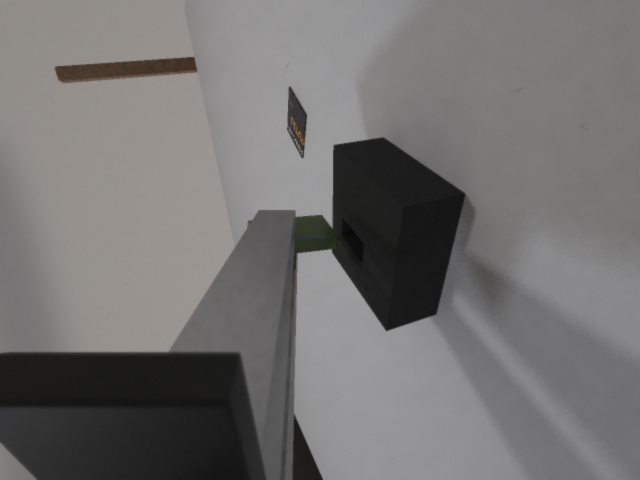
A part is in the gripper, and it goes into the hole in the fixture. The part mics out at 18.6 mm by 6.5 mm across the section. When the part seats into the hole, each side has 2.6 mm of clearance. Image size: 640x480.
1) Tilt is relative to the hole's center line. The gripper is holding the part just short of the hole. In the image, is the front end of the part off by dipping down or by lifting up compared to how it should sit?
down

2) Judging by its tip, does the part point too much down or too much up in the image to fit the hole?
down

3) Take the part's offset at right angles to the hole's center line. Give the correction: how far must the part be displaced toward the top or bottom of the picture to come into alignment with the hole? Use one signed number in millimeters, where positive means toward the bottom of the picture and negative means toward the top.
+6.1 mm

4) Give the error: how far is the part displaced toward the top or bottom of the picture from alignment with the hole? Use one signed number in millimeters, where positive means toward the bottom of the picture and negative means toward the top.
-6.1 mm

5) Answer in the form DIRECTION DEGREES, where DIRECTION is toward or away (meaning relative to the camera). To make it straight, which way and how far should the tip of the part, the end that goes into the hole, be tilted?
toward 4.5

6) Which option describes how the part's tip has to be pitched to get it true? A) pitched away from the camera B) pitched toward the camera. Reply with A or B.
B

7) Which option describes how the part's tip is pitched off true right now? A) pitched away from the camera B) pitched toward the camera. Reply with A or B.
A
